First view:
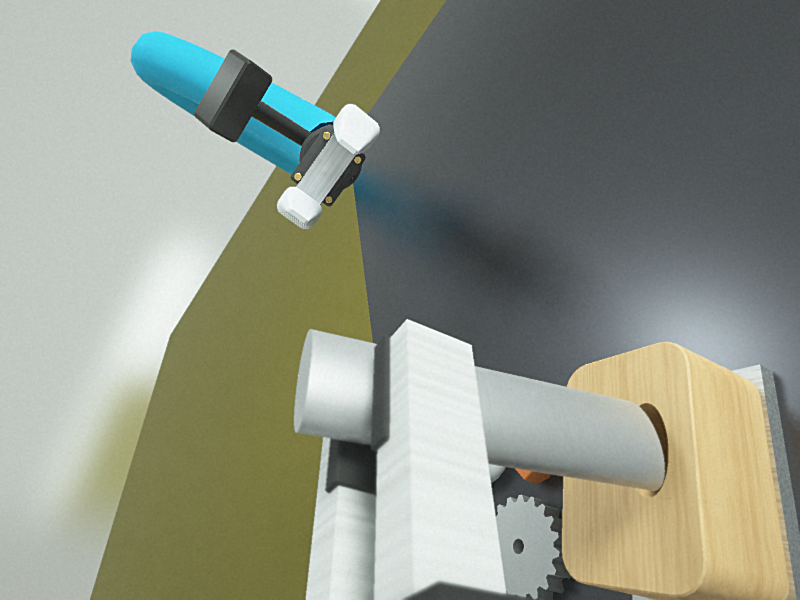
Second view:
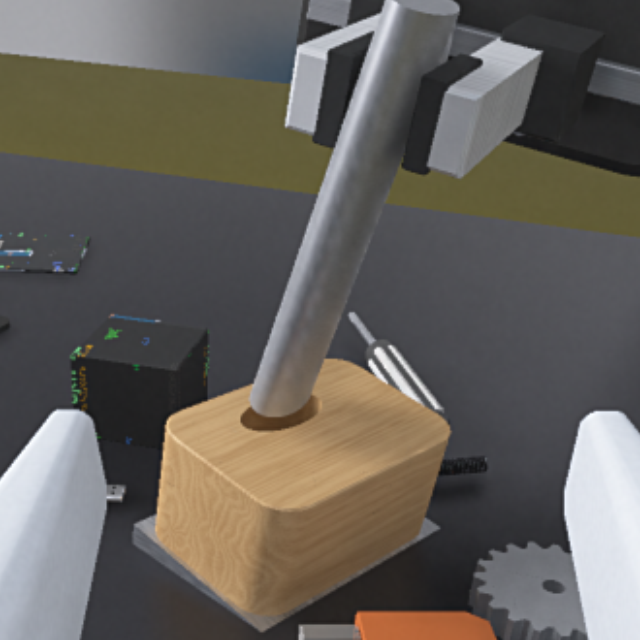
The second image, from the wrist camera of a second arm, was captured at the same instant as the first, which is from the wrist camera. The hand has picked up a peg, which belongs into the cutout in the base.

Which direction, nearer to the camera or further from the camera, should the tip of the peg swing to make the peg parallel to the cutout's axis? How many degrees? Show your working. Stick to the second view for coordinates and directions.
Tip at [281, 393]
50 mm back along its center line: [337, 239]
If it were straight, that would be at [310, 232]
The difference has a component of 0.4 px nearer to the camera
At about 1.45 px/mm, that's 0.4 / 1.45 = 0.3 mm
Its tail end leans asin(0.3 / 50) = 0° that way
Answer: 0°

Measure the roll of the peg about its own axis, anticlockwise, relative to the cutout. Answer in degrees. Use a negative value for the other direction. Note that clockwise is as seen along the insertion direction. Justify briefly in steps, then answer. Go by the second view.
Across its tip, its midline runs from [258, 381] to [303, 405]
Matched to the cutout, that would run from [264, 379] to [298, 408]
So it's rolled about 20° anticlockwise
Answer: 20

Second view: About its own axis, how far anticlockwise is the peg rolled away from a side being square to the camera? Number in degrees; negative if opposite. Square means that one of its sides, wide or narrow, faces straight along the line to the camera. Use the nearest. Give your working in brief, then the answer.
Across its tip, its midline runs from [258, 381] to [303, 405]
Square to the camera, that would run from [256, 384] to [305, 402]
So it's rolled about 15° clockwise
Answer: -15

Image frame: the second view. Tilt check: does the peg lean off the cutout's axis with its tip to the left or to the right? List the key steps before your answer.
Tip at [281, 393]
50 mm back along its center line: [337, 239]
If it were straight, that would be at [310, 232]
The difference has a component of 27.8 px to the right
At about 3.78 px/mm, that's 27.8 / 3.78 = 7.4 mm
Its tail end leans asin(7.4 / 50) = 9° that way, so its tip points to the left
Answer: left

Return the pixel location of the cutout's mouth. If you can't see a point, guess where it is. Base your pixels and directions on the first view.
[646, 448]

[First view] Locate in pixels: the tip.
[638, 443]

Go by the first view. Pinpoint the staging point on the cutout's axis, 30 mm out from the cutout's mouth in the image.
[579, 423]

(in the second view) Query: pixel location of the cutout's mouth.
[282, 411]

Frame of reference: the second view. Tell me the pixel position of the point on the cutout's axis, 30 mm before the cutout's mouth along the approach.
[298, 321]

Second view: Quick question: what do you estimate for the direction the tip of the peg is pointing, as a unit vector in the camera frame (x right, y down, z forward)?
[-0.28, 0.75, 0.60]

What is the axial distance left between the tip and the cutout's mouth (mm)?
5.6 mm

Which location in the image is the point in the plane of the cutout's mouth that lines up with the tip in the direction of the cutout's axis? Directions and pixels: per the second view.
[278, 409]

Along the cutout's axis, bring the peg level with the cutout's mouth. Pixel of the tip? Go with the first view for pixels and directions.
[650, 447]
